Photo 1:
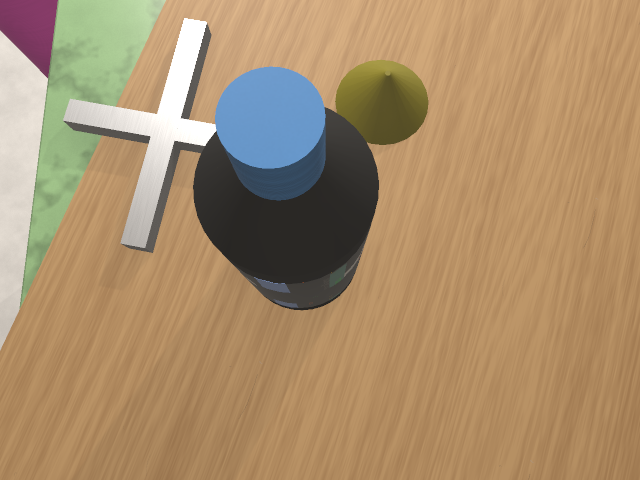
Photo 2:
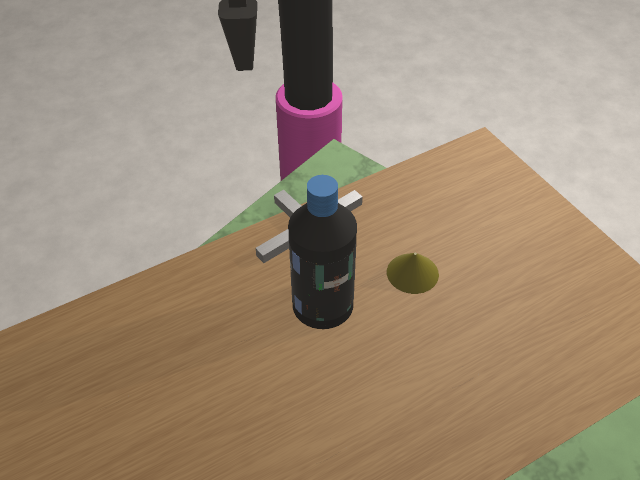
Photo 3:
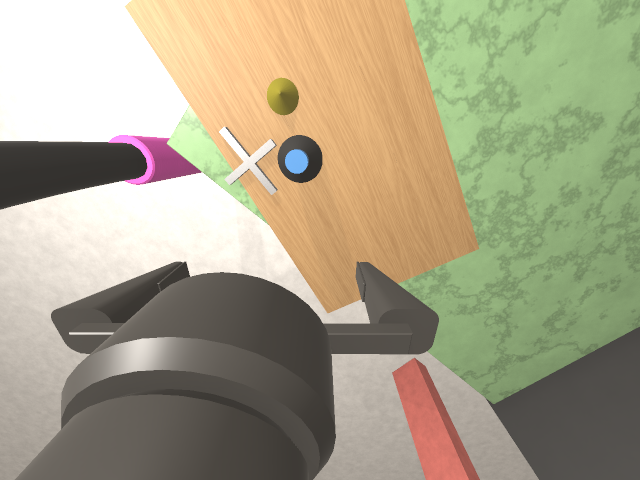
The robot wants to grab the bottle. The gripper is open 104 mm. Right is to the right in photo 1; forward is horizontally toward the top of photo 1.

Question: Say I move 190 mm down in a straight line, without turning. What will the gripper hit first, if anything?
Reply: Nothing
